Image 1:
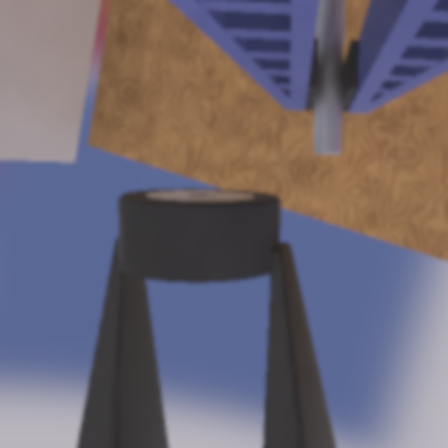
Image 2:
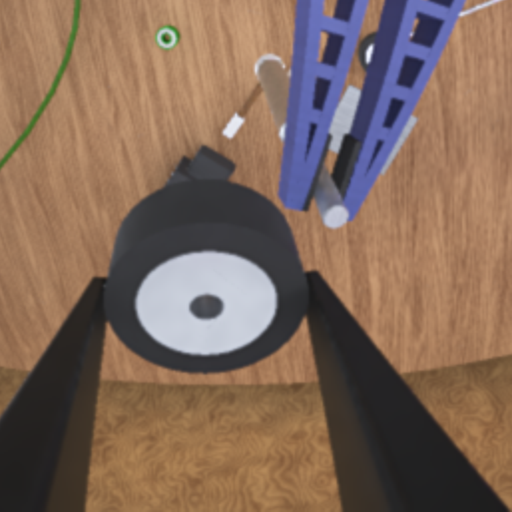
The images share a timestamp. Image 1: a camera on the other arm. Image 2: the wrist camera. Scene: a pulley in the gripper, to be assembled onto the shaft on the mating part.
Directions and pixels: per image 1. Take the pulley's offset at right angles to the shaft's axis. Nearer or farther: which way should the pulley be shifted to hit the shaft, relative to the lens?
Nearer

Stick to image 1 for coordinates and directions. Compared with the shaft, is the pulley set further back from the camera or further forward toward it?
Further back

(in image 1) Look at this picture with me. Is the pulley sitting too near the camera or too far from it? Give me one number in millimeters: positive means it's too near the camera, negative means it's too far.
-11.0 mm

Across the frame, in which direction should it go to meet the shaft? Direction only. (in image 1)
right

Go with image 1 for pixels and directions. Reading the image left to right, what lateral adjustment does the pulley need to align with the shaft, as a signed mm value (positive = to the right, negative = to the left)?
+28.8 mm

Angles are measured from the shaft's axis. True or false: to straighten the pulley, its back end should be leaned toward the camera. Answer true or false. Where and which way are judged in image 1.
false

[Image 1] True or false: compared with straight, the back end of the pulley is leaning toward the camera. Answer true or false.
true

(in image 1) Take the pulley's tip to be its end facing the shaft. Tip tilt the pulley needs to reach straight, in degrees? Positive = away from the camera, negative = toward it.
-2°
